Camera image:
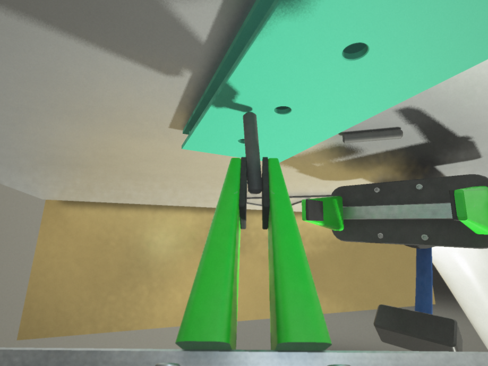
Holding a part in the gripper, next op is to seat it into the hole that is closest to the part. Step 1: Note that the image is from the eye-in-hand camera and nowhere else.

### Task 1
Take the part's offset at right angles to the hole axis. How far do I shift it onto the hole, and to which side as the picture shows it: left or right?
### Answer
14.9 mm to the right
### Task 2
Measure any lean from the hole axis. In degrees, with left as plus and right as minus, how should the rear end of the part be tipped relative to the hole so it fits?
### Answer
+5°
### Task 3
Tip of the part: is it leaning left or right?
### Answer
Left.
